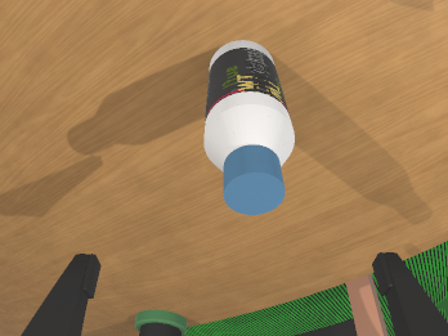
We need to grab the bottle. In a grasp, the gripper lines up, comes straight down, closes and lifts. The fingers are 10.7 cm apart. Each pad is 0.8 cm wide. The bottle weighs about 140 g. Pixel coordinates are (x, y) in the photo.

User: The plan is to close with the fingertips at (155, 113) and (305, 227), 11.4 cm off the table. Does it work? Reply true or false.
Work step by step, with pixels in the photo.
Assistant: Way in: clear.
The fingers overlap it by 1.2 cm from their tips.
Width at the pads: 2.7 cm
Once gripped, the pads press on it about 5° from head-on.
Weight: about 140 g
Center of mass: (246, 108), 0.5 cm horizontally from the middle of where it's gripped
The pads can hold that.
Answer: true
